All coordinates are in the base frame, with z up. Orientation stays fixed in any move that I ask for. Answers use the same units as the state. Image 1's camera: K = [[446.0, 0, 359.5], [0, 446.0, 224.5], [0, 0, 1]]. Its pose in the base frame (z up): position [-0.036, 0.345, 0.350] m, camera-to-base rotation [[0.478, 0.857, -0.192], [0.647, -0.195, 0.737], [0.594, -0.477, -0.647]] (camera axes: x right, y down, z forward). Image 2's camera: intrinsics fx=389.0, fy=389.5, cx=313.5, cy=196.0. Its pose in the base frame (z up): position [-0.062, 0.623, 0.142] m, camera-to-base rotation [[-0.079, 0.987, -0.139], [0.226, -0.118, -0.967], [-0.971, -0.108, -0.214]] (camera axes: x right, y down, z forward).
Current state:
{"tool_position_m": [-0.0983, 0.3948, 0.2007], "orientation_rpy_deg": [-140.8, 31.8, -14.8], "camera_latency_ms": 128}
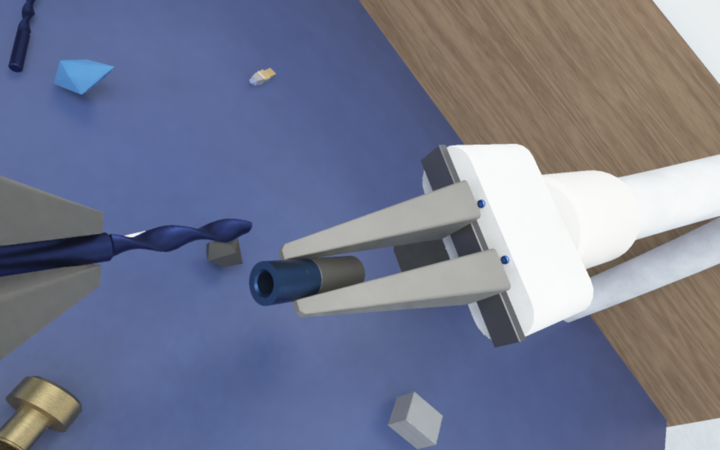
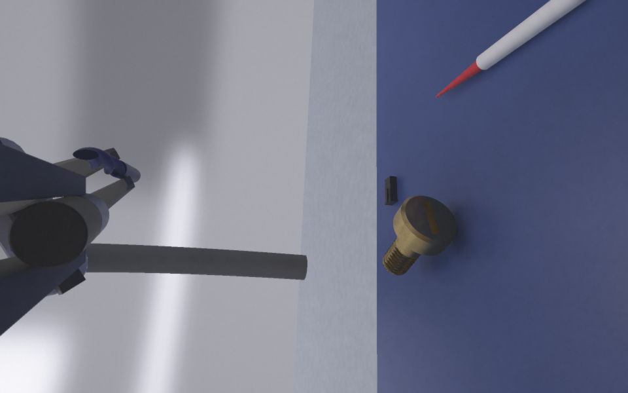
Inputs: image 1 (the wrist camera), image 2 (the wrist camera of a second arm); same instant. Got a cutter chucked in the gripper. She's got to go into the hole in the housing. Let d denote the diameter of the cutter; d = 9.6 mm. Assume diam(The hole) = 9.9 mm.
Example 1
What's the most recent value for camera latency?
128 ms
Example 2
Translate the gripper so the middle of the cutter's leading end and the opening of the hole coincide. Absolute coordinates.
[-0.0739, 0.3917, 0.1987]
